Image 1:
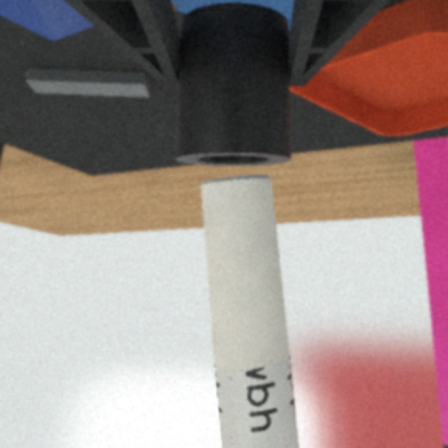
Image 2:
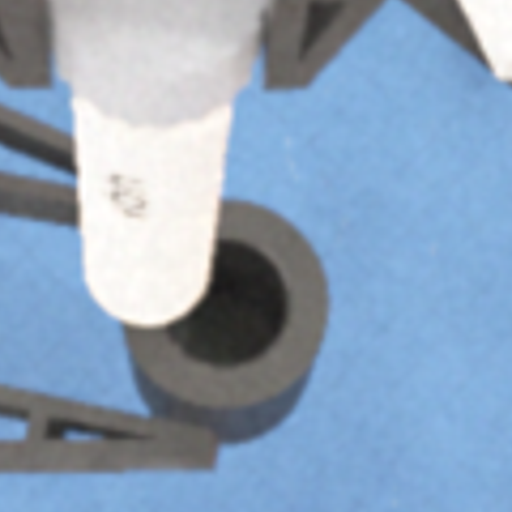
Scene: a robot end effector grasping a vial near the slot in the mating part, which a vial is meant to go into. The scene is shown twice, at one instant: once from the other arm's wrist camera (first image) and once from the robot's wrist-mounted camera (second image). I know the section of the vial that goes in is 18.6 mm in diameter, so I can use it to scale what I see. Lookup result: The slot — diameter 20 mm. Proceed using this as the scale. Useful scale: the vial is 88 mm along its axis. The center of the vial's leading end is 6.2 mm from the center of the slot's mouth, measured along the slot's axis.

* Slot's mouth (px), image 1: [233, 160]
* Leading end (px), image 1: [235, 178]
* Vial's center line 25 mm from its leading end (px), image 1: [244, 278]
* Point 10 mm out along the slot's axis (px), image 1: [233, 195]
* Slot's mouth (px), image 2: [224, 299]
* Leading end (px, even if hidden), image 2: [147, 266]
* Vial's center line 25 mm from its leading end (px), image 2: [149, 206]
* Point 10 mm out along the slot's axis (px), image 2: [225, 284]
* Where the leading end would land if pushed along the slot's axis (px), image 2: [148, 276]
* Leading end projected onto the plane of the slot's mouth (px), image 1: [236, 154]
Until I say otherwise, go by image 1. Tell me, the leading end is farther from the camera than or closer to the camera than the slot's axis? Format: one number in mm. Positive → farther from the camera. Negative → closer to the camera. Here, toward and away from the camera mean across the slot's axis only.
-12
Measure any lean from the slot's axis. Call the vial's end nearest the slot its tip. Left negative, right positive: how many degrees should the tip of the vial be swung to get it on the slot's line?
5.6°
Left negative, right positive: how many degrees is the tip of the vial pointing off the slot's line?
-5.6°
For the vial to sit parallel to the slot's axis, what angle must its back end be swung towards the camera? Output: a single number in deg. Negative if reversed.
1.0
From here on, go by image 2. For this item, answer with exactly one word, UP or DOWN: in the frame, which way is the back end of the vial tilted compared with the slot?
UP
